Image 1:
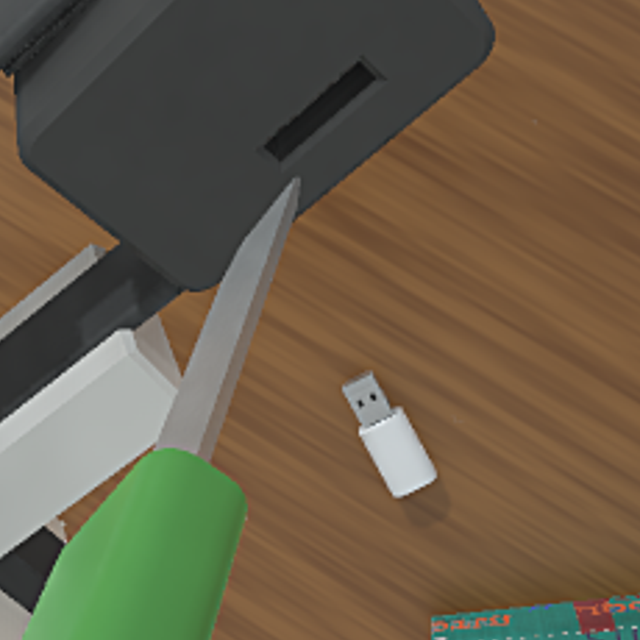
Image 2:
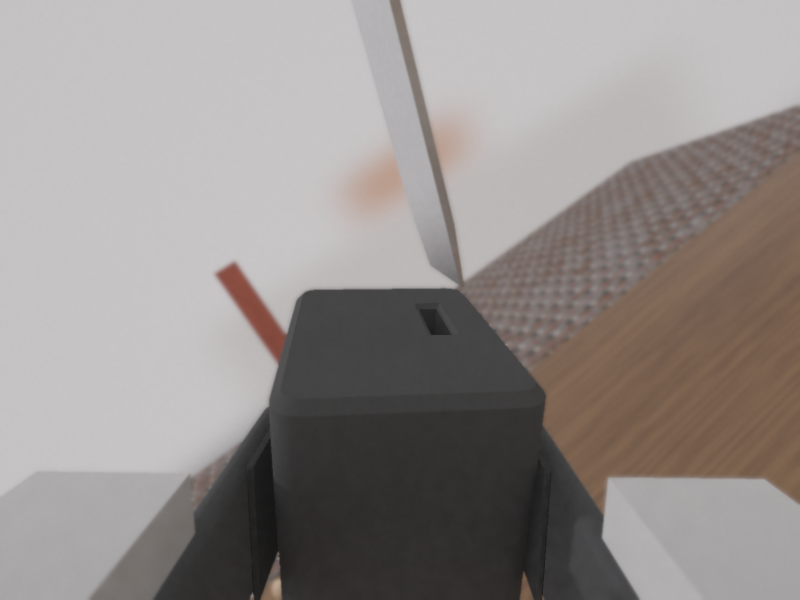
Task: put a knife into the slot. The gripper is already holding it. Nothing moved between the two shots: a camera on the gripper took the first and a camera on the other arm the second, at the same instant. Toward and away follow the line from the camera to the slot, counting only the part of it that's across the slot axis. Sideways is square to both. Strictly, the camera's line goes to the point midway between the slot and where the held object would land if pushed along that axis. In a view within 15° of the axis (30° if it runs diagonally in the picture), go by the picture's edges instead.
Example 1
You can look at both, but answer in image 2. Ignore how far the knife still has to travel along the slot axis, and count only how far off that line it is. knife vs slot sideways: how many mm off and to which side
1.3 mm, right
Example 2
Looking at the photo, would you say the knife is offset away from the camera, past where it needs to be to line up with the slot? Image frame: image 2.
No
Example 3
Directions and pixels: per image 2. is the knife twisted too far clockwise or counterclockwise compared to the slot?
counterclockwise
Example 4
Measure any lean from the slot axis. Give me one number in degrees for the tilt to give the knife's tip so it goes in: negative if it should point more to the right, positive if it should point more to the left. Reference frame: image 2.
+16°
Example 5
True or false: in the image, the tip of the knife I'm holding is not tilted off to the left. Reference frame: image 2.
True
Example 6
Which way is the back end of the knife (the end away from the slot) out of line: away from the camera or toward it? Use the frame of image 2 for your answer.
Toward it
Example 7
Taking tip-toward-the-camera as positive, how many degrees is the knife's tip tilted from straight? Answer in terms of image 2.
-12 degrees
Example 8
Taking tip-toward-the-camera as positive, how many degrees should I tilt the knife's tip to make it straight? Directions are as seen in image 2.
12 degrees
